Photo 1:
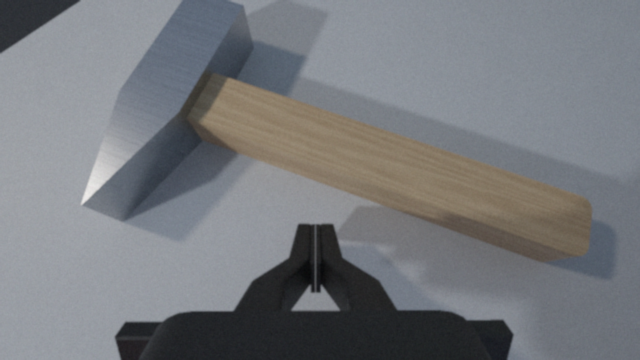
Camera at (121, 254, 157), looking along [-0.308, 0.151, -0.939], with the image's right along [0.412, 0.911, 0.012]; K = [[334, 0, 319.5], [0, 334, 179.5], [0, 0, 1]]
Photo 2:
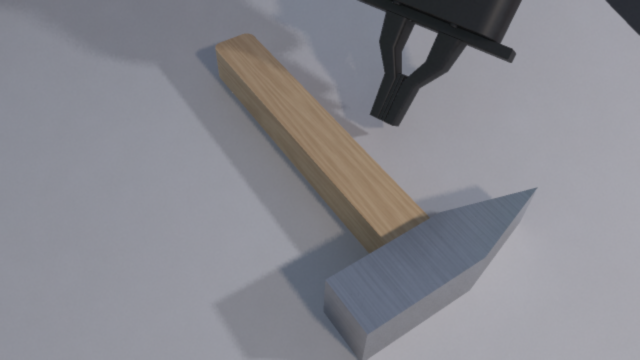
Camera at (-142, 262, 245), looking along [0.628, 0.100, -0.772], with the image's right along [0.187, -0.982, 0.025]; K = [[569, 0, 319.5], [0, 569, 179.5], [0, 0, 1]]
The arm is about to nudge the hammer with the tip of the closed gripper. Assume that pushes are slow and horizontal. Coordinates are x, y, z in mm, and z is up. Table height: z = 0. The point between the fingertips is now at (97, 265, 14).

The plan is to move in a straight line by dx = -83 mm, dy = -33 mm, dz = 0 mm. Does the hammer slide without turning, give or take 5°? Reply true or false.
true

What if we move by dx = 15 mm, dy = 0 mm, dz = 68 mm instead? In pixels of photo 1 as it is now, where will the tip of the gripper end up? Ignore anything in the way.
(344, 244)

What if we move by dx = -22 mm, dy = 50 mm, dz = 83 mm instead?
(468, 3)

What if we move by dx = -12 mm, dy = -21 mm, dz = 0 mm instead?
(260, 230)

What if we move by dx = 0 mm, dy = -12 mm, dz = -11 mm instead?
(292, 251)

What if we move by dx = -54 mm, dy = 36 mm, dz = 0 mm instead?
(338, 108)

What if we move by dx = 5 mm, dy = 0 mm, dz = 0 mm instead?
(320, 248)
